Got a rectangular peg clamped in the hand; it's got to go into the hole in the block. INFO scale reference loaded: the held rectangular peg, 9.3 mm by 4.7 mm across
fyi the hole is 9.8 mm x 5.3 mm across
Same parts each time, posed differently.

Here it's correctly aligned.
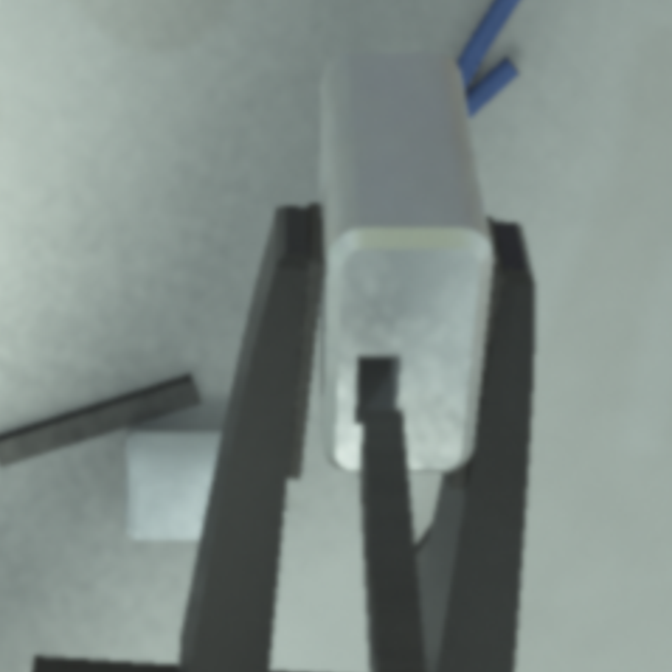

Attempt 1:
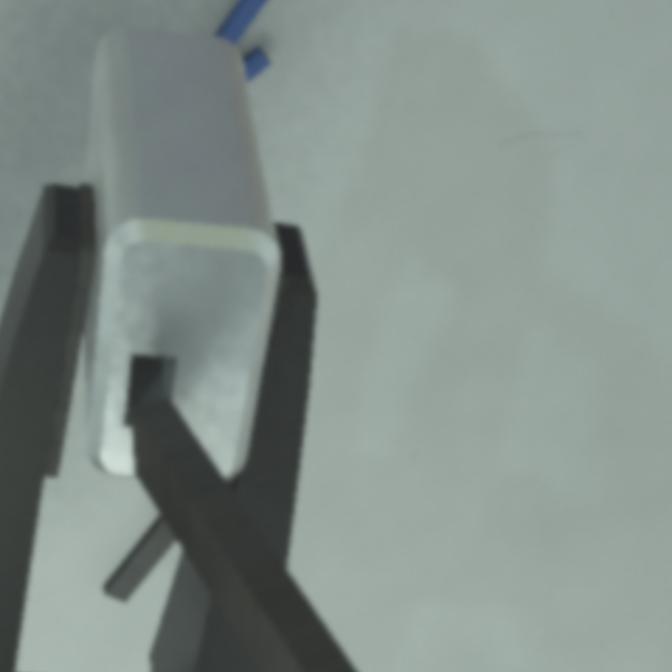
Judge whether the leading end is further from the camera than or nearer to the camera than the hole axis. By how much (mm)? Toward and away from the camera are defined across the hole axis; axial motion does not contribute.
2.0 mm further
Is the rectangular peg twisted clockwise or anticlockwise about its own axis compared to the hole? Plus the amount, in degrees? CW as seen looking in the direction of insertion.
9° anticlockwise
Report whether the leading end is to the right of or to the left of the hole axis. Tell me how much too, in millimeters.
0.3 mm left
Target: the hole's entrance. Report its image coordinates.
(149, 392)
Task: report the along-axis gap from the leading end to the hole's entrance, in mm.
5.3

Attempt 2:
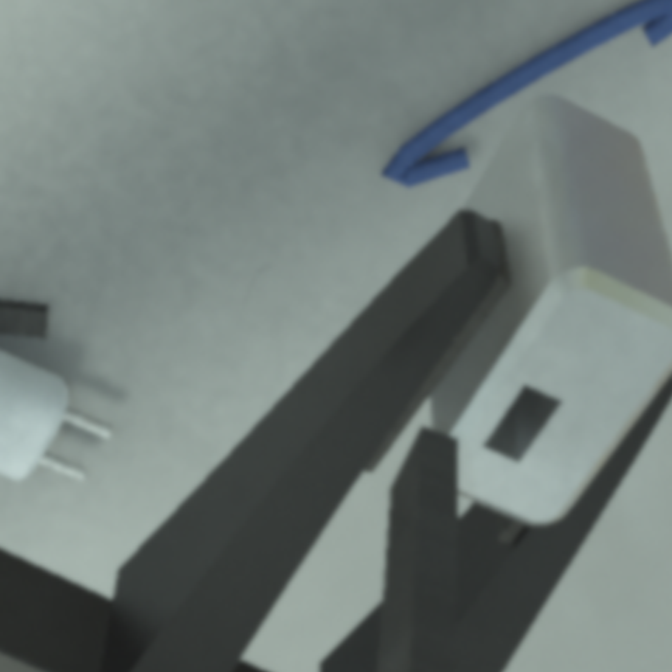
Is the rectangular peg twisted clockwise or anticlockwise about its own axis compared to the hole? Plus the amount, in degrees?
6° anticlockwise
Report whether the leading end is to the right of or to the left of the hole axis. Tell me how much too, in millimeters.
11.9 mm left
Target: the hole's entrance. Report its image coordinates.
(521, 424)
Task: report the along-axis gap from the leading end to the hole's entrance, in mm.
8.3

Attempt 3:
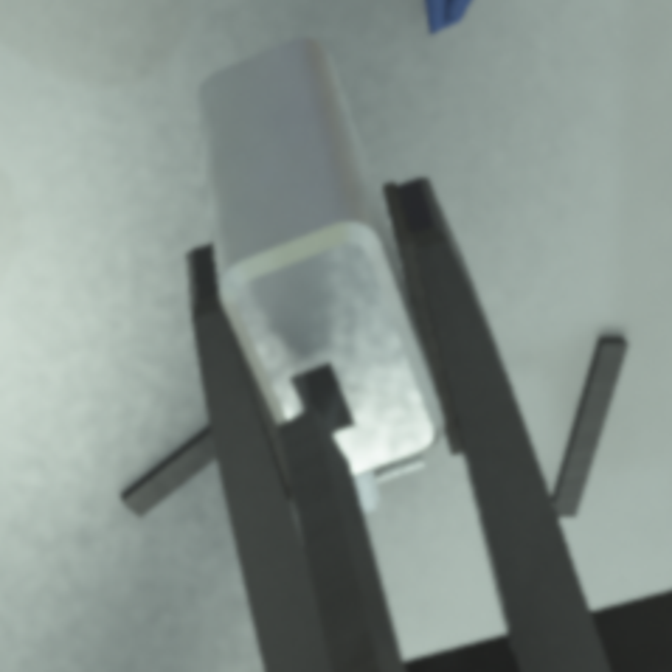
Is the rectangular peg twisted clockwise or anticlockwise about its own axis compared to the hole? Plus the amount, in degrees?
8° anticlockwise
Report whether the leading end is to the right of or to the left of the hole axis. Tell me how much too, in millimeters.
1.9 mm left
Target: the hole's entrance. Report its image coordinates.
(323, 401)
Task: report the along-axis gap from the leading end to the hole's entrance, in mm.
7.7

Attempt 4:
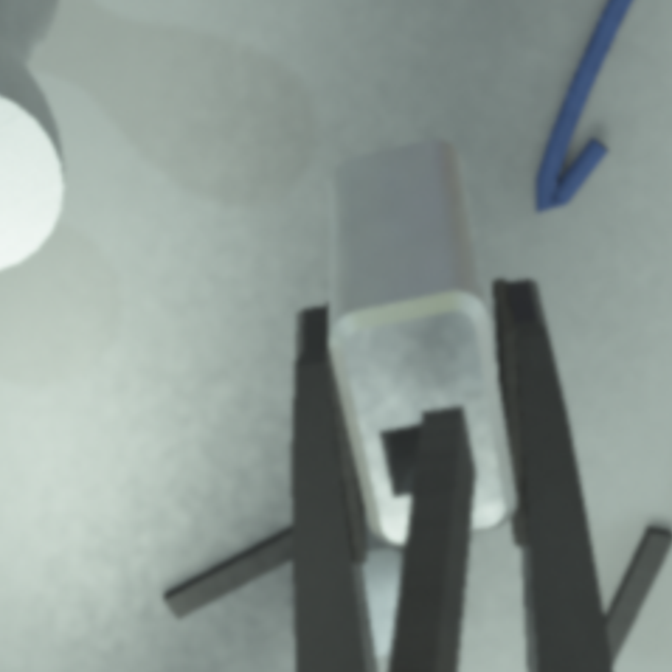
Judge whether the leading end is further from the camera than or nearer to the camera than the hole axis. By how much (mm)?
8.3 mm nearer
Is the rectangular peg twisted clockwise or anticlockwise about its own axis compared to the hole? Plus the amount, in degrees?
1° anticlockwise
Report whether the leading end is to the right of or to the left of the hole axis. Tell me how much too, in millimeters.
5.4 mm right
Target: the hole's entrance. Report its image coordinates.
(406, 461)
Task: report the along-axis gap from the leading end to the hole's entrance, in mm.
10.4

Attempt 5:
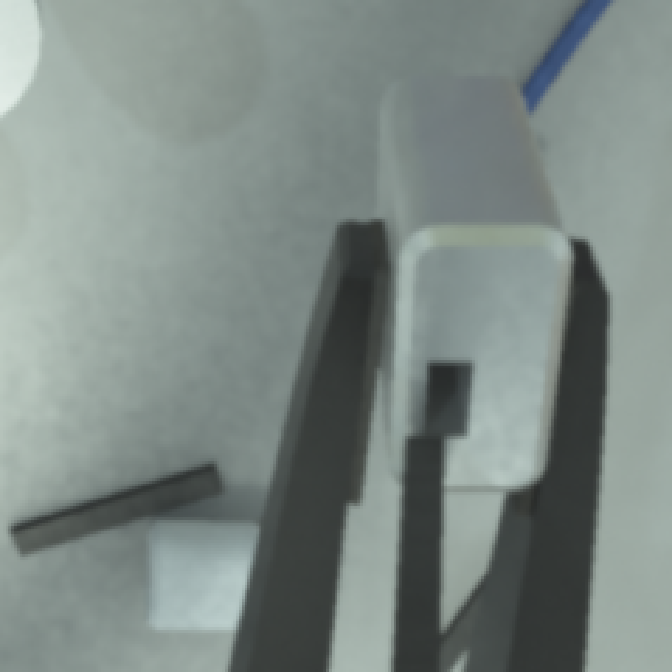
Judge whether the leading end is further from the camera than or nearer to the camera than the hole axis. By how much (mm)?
7.0 mm further
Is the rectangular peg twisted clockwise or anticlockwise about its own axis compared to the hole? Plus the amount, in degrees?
0°
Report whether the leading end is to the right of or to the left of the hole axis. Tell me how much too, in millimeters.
4.0 mm left
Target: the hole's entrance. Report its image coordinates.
(448, 400)
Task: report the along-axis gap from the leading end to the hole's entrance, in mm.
3.0

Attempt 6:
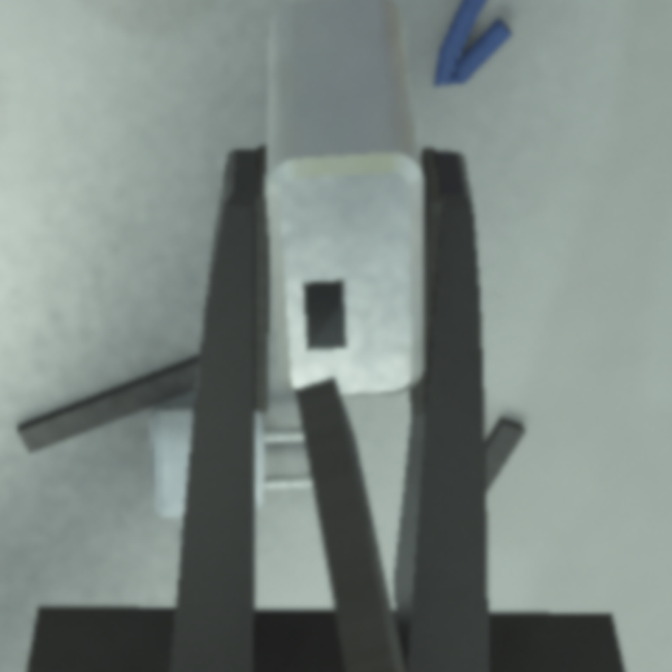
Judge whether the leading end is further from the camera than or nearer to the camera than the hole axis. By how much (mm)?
3.4 mm nearer
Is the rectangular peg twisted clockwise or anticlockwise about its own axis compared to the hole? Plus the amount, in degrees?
13° anticlockwise
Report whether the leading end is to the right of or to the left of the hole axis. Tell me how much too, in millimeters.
0.3 mm left
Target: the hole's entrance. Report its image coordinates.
(325, 316)
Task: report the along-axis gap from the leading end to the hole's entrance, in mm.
26.8
